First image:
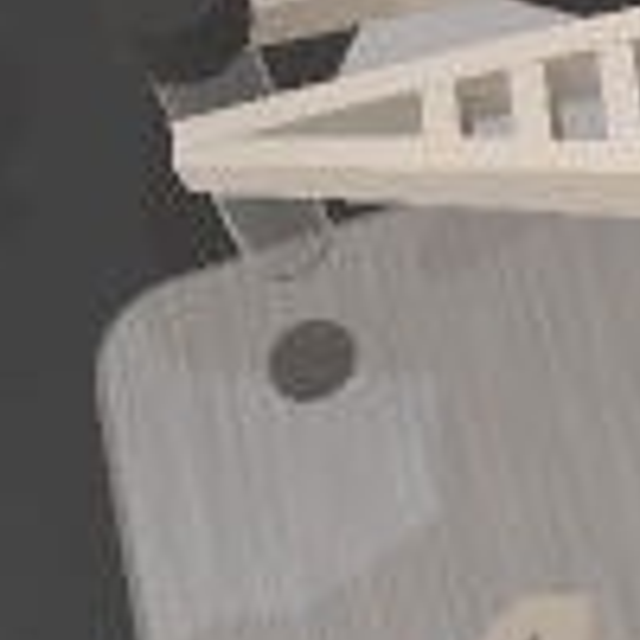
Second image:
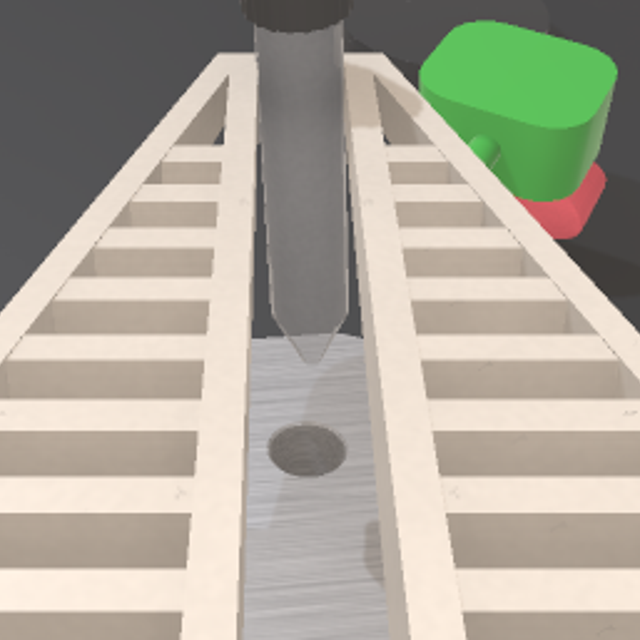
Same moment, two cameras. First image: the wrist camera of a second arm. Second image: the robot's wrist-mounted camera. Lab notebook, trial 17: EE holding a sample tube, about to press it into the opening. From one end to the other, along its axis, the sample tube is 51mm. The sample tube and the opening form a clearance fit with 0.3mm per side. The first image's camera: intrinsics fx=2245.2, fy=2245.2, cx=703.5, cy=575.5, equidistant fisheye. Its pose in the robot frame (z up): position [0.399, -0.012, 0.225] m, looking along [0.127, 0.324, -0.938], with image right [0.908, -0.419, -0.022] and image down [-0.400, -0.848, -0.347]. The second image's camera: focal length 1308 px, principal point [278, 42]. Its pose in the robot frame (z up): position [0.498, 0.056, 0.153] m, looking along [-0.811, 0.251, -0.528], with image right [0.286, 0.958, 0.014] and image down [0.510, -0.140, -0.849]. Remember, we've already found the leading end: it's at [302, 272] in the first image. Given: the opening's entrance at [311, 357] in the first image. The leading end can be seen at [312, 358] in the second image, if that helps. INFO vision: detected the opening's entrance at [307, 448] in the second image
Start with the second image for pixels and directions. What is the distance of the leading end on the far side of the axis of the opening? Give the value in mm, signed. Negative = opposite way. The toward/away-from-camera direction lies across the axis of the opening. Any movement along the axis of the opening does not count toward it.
-4.4
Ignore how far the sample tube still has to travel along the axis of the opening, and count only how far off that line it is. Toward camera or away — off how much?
4.4 mm toward the camera.
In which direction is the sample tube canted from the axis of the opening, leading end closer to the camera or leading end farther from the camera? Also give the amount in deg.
6 degrees farther
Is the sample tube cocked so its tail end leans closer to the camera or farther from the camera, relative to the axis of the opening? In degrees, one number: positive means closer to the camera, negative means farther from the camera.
6
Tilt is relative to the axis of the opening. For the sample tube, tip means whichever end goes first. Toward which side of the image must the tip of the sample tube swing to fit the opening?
Left
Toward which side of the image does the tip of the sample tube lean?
Right
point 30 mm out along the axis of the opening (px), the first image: [205, 217]
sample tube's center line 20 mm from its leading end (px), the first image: [255, 172]
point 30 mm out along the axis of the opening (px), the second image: [310, 228]
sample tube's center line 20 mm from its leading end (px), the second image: [305, 211]
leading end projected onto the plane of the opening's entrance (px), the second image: [310, 475]
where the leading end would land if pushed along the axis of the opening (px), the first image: [354, 346]
